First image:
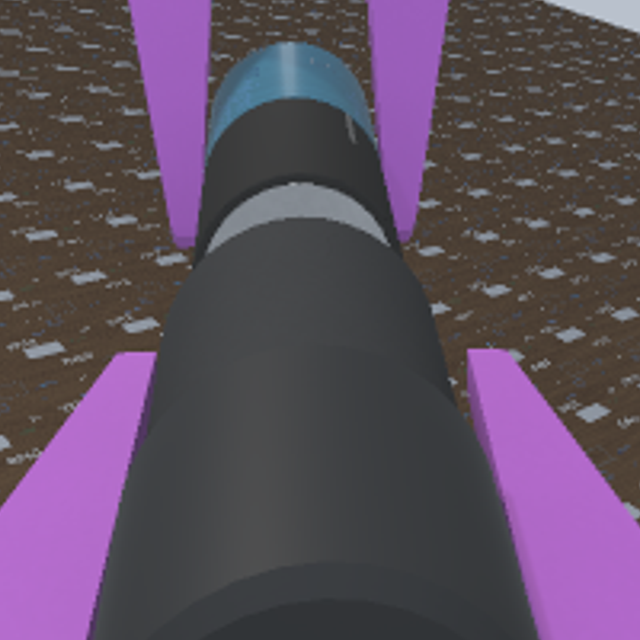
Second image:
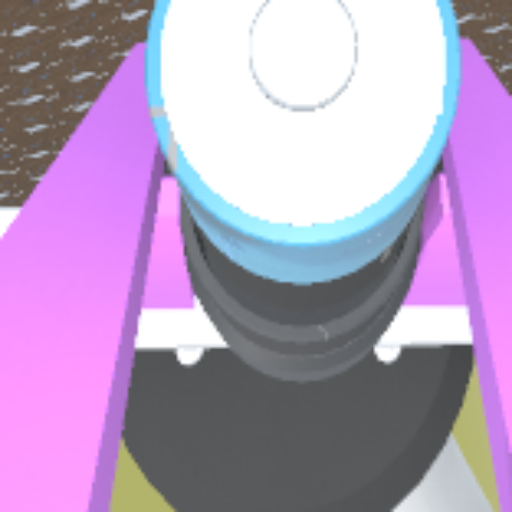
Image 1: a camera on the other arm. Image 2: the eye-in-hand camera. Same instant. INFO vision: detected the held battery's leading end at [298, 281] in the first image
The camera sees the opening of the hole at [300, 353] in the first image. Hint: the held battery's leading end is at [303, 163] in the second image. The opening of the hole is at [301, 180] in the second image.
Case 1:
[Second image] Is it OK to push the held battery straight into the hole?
Yes. It's lined up and straight, so push it straight in.
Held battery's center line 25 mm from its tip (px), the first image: [293, 188]
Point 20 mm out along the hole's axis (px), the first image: [295, 259]
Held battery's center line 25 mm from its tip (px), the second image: [303, 115]
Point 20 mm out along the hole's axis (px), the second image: [301, 149]
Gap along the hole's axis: 14.1 mm
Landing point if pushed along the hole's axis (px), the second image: [303, 184]
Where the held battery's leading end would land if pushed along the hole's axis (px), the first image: [302, 350]
